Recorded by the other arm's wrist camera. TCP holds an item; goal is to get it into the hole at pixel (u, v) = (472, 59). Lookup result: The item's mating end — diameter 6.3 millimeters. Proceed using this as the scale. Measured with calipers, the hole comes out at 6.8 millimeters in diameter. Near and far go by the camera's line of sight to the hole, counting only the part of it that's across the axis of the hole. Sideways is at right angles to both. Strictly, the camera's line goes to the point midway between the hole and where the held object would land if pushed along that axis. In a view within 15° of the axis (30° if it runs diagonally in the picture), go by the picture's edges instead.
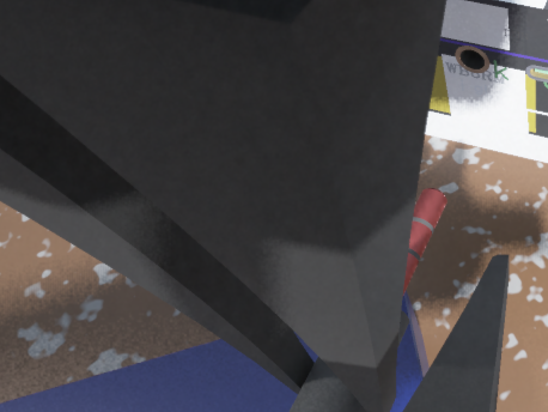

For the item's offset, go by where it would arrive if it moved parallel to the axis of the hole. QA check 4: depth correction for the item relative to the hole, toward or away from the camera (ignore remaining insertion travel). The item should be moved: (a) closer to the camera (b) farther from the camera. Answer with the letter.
a
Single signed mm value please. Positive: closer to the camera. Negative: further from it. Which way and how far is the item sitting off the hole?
-7.4
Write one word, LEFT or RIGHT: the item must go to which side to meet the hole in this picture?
LEFT
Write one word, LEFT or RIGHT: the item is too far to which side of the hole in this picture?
RIGHT
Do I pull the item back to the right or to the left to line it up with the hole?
left
